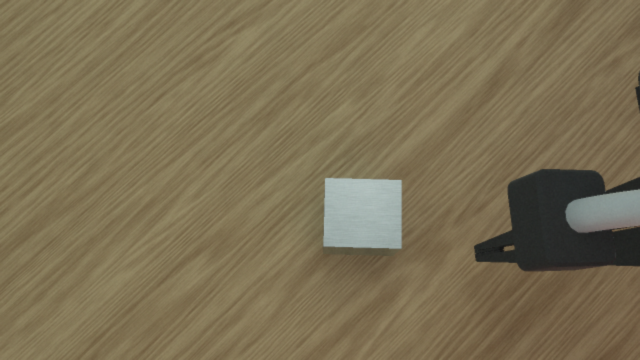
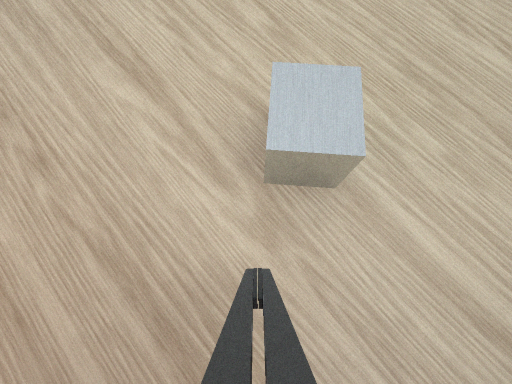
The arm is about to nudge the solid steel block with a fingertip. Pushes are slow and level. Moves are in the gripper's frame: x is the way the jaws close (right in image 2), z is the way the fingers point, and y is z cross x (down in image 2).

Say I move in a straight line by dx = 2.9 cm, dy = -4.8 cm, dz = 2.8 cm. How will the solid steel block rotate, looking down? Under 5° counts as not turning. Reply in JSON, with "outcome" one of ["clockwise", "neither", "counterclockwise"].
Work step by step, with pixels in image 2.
The push goes from [257, 272] to [312, 158].
In image 2, it goes mostly up.
The center of mass is at [306, 131].
The push's line passes right of the center of mass.
Pushing up, right of the center of mass, turns it counterclockwise.
Answer: {"outcome": "counterclockwise"}
